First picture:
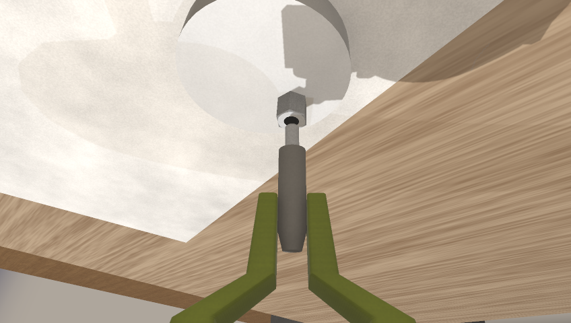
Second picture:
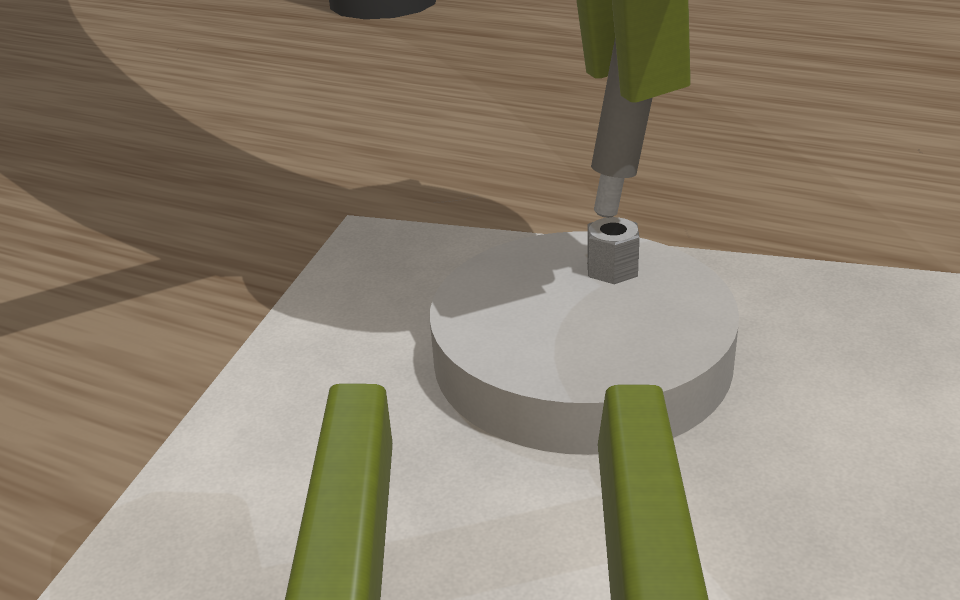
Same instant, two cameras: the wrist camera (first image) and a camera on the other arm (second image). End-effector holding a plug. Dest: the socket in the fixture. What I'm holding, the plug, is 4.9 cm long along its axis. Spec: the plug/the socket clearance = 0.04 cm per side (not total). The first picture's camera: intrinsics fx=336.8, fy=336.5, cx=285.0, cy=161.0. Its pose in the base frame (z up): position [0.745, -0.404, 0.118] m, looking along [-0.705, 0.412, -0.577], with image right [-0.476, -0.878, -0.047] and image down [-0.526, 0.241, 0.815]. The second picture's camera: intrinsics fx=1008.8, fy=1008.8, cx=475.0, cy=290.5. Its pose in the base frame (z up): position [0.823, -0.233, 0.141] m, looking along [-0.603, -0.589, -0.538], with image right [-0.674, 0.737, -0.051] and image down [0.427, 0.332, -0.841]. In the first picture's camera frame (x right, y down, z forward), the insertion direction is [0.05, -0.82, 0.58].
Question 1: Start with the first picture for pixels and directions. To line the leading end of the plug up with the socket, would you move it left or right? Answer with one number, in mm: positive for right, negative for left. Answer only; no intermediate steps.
0
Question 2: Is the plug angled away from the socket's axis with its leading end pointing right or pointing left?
left
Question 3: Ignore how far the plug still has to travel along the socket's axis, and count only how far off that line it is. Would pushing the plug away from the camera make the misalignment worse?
No
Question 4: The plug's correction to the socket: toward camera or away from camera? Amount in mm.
Away from camera, 2 mm.
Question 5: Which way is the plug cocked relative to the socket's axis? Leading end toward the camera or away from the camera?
toward
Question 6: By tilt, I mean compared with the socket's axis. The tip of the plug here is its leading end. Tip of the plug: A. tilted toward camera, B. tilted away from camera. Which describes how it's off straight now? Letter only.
A
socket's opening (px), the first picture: [291, 121]
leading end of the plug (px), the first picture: [292, 125]
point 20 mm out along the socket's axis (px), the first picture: [289, 160]
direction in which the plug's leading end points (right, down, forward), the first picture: [0.01, -0.91, 0.40]
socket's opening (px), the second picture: [613, 229]
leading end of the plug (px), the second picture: [604, 214]
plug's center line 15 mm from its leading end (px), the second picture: [617, 152]
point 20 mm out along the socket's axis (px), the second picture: [615, 150]
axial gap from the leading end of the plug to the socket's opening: 4 mm
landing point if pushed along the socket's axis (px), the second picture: [604, 230]
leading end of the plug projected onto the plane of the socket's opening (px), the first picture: [292, 118]
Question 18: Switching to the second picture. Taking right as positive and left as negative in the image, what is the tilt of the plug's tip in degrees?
-9.3°
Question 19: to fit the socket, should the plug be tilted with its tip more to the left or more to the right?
right
